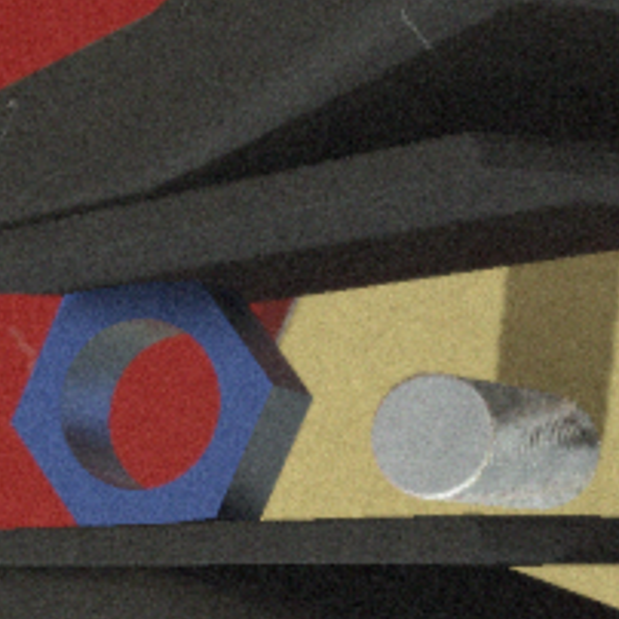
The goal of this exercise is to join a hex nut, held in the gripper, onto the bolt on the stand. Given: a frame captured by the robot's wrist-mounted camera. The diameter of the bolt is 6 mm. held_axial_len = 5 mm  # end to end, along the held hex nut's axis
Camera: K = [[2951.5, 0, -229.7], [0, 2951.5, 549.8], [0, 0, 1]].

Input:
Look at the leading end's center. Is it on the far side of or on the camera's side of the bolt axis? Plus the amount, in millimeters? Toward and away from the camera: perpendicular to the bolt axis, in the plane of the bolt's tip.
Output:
far side, 4 mm

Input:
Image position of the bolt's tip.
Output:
[430, 435]

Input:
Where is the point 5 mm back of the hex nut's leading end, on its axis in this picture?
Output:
[139, 404]

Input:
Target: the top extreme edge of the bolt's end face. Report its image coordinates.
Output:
[439, 372]

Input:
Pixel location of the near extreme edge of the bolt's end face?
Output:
[492, 443]

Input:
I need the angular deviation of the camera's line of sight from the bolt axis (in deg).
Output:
18°

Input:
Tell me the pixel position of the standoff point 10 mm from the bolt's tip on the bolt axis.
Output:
[357, 425]

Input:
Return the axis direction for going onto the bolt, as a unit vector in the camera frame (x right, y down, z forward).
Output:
[0.50, 0.01, 0.86]

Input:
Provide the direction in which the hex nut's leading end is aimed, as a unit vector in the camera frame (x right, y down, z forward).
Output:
[0.49, 0.05, 0.87]

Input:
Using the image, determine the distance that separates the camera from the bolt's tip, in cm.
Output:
13.8 cm

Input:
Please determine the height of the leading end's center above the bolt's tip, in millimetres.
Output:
19 mm

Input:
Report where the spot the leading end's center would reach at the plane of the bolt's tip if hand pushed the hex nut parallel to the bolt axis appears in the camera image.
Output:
[341, 436]

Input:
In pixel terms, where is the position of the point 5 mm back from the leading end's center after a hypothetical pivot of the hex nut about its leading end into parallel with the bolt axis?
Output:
[137, 410]
